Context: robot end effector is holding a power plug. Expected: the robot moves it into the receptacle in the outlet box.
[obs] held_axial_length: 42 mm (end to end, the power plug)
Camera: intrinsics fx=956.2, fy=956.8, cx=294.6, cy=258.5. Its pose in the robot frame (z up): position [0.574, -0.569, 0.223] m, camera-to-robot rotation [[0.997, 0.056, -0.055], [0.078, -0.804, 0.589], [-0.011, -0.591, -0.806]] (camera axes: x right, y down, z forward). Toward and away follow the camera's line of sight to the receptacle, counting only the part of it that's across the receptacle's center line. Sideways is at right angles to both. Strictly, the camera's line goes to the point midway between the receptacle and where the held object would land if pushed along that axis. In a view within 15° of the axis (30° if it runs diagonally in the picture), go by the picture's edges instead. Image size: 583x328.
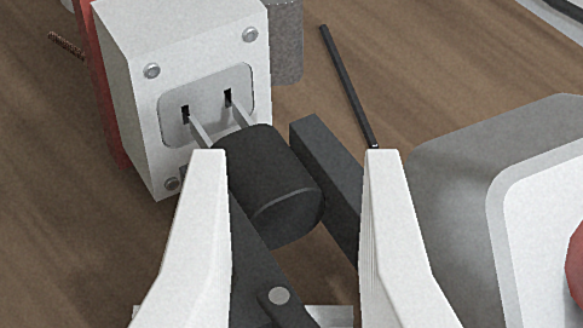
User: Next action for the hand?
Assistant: It's lined up and straight, so slide it straight in.
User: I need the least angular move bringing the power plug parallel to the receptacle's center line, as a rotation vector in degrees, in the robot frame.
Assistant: [0, 0, 0]
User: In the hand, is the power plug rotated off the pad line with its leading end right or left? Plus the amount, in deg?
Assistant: 0.0 deg
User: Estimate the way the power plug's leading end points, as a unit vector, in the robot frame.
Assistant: [-0.55, 0.84, 0.00]
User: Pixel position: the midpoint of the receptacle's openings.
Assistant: [207, 106]
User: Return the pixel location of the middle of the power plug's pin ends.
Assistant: [212, 114]
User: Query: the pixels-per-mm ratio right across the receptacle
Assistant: 3.7
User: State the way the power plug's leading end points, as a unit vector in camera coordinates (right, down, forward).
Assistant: [-0.48, -0.71, 0.52]
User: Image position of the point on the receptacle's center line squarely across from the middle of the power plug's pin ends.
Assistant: [212, 114]
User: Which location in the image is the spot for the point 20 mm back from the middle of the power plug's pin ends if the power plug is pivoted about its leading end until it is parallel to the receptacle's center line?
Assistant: [246, 163]
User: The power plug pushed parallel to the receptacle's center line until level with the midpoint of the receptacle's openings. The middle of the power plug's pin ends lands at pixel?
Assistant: [207, 106]
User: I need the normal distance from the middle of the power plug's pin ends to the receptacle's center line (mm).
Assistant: 0.0
